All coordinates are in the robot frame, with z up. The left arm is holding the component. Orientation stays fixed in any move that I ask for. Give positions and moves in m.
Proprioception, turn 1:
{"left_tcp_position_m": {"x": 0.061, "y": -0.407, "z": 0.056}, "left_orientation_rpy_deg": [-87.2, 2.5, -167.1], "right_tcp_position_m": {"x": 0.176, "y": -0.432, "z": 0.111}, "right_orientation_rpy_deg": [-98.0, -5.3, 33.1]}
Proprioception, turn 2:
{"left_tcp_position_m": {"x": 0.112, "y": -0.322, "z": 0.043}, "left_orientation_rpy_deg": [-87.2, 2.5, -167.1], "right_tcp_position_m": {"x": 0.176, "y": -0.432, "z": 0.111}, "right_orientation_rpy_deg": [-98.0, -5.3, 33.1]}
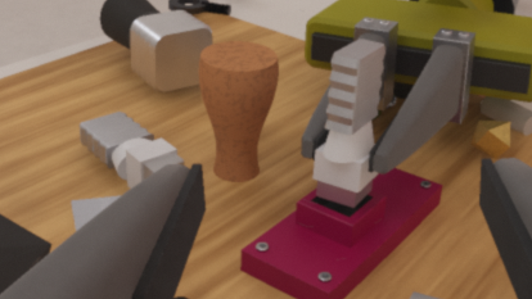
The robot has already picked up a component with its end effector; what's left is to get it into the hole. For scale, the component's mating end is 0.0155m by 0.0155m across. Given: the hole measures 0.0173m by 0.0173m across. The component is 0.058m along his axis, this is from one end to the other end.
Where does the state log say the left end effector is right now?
{"x": 0.112, "y": -0.322, "z": 0.043}
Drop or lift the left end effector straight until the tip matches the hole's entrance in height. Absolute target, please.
{"x": 0.112, "y": -0.322, "z": 0.040}
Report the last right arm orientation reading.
[-98.0, -5.3, 33.1]
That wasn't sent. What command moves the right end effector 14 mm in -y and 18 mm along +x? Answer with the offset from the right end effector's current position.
{"x": 0.018, "y": -0.014, "z": 0.000}
